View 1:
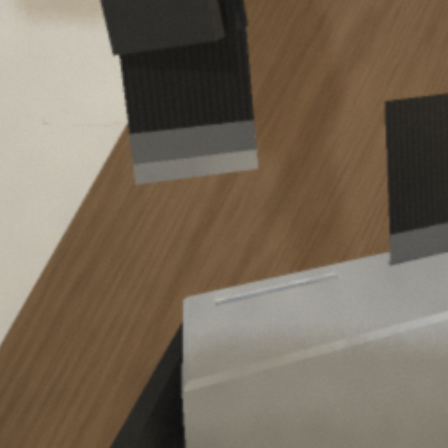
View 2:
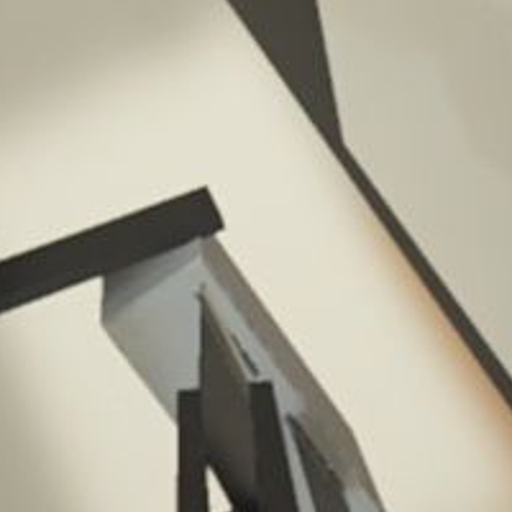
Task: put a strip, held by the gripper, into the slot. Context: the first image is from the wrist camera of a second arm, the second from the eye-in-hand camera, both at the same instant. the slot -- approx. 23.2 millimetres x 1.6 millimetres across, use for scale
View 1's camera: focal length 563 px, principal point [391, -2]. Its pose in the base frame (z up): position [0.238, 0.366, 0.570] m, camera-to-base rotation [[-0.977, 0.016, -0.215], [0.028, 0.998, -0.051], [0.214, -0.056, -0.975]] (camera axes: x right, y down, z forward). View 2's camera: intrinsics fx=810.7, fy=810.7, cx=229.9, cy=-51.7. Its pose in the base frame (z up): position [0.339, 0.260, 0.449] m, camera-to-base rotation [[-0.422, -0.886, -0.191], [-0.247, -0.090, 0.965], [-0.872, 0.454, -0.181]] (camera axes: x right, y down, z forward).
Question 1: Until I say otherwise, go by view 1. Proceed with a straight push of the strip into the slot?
No. Tilt the strip's back end 6 degrees away from the viewer, pivoting on its tip. Turn it 8 degrees anticlockwise, as seen from its back end. Move the strip 14 mm to the right and 4 mm toward the viewer. Then push it straight in.
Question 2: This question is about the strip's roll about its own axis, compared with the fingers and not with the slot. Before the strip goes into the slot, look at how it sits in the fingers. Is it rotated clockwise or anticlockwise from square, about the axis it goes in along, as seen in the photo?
It's rotated anticlockwise from square.
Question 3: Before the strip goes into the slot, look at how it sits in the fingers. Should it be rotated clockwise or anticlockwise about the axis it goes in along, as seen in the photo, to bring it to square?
It should be rotated clockwise.
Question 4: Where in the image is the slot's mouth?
[278, 288]
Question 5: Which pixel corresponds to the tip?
[198, 175]
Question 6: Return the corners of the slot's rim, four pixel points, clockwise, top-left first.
[216, 300], [335, 272], [337, 276], [216, 304]
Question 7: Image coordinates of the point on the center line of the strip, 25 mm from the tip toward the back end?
[184, 49]
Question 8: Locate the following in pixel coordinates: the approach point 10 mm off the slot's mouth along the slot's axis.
[276, 238]
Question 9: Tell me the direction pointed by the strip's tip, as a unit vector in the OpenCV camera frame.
[0.04, 0.98, 0.18]
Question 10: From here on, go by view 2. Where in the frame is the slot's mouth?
[228, 334]
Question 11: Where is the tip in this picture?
[228, 336]
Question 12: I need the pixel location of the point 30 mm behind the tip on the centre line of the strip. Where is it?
[233, 466]
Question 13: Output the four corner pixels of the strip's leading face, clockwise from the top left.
[200, 284], [204, 282], [256, 387], [252, 388]
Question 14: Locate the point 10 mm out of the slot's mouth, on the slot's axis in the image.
[235, 364]
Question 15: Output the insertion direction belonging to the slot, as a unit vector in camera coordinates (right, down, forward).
[-0.13, -0.11, 0.98]
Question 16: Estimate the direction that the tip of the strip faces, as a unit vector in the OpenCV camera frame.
[-0.02, -0.14, 0.99]
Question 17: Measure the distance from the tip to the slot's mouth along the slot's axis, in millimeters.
23 mm
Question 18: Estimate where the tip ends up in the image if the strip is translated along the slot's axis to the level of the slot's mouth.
[214, 271]
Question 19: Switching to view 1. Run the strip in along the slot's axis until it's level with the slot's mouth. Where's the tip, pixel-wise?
[205, 290]
